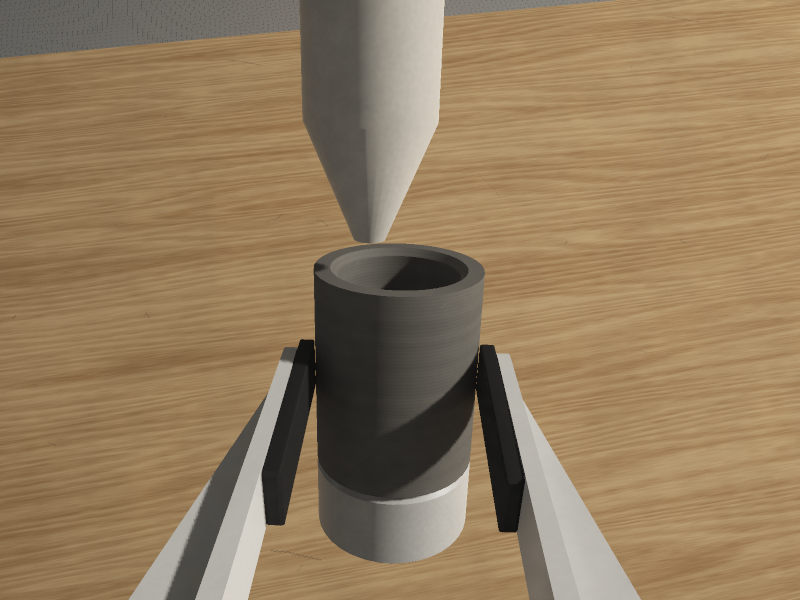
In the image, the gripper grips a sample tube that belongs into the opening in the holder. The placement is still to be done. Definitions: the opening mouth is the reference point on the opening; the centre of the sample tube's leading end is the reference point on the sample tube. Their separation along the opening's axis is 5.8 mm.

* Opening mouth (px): (399, 266)
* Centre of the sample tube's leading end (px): (369, 238)
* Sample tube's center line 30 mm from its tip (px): (371, 33)
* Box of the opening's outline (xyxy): [337, 249, 460, 287]
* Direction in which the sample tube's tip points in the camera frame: [-0.03, 0.93, 0.37]
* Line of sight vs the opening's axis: 72 degrees
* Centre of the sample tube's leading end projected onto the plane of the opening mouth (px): (369, 273)
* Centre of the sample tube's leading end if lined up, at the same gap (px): (400, 233)
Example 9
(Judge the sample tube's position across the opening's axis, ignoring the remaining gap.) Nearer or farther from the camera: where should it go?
farther
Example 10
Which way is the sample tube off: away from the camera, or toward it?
toward
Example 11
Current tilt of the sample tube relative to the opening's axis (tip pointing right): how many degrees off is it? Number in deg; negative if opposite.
0
